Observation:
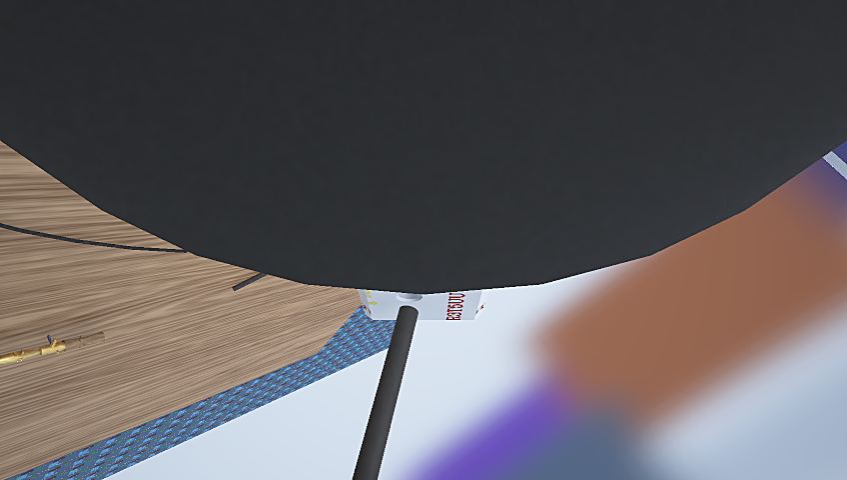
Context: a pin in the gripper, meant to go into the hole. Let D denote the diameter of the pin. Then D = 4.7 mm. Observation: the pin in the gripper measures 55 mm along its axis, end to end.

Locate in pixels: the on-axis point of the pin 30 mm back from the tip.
[375, 438]
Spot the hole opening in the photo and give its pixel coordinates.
[409, 297]
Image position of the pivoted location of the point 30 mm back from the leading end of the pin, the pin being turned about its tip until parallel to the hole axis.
[406, 448]
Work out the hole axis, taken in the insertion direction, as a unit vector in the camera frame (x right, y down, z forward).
[0.00, -0.88, 0.47]
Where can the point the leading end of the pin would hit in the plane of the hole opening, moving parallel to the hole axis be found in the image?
[409, 297]
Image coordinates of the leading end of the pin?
[408, 311]
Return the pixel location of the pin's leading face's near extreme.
[409, 305]
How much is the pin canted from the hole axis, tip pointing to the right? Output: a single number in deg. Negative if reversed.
+12.0
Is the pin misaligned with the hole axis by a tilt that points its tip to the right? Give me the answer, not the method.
yes
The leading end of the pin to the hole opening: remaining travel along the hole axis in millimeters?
3.5 mm
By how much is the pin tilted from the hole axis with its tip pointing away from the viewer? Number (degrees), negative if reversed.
+11.9
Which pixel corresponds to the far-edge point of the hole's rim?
[409, 301]
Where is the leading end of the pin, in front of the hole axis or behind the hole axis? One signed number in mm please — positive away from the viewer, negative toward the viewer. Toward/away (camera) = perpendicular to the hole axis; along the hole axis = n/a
0.0
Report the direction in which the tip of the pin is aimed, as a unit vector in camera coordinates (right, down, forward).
[0.20, -0.75, 0.63]
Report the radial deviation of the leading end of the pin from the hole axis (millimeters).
0.0 mm
